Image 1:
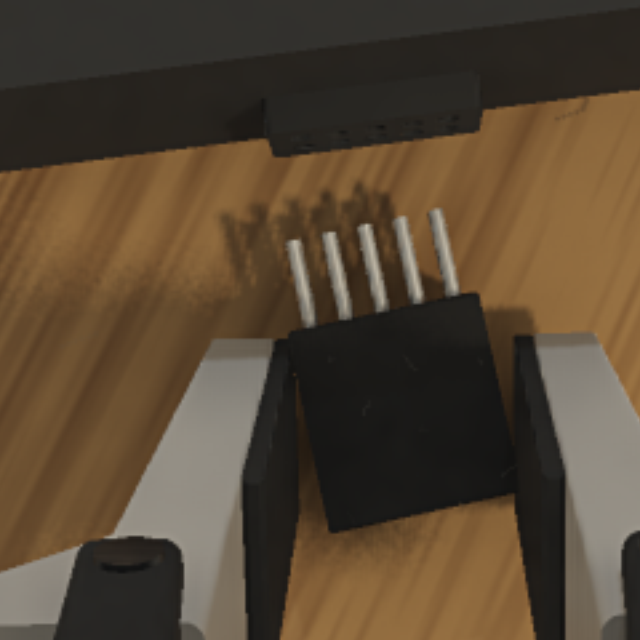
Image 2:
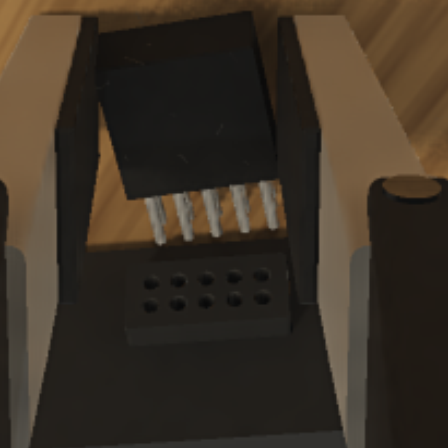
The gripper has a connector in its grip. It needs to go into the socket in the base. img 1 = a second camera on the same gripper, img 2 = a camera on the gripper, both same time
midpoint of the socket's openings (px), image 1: (375, 133)
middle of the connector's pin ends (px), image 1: (364, 226)
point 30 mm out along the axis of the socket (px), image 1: (417, 446)
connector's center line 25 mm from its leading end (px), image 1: (419, 480)
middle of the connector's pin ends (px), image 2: (217, 223)
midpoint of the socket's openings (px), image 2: (206, 289)
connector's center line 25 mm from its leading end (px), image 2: (177, 58)
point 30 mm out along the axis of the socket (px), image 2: (178, 119)
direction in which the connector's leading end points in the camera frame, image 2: [0.19, 0.87, 0.44]
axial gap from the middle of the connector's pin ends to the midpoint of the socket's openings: 8.2 mm
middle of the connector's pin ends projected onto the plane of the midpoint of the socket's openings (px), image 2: (223, 266)
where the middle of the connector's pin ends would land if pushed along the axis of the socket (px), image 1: (353, 144)
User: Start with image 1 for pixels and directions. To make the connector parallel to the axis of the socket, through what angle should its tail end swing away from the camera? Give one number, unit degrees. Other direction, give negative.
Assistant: -8.3
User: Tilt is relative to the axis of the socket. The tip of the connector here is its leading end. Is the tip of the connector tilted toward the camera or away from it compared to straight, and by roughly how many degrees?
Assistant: Toward the camera, 8.3°
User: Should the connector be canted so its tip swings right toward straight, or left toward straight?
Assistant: Right
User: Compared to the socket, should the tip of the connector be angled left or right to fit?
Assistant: Right.
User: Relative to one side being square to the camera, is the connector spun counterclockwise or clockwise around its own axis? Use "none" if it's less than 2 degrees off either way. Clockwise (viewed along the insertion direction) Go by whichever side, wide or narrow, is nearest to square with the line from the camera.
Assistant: none
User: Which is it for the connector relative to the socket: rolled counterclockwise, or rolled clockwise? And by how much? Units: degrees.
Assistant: 0.0 degrees
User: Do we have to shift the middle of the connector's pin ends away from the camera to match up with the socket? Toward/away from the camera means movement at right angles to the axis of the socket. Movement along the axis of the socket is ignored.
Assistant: no
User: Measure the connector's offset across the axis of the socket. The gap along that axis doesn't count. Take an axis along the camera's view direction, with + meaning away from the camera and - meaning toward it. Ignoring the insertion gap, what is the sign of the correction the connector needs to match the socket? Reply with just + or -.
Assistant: -
